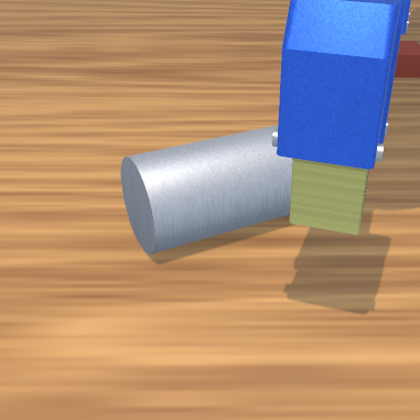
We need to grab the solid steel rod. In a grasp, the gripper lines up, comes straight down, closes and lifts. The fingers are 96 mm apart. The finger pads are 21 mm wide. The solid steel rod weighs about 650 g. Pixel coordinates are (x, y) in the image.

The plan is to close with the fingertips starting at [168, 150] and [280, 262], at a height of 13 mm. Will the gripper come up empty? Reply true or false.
false
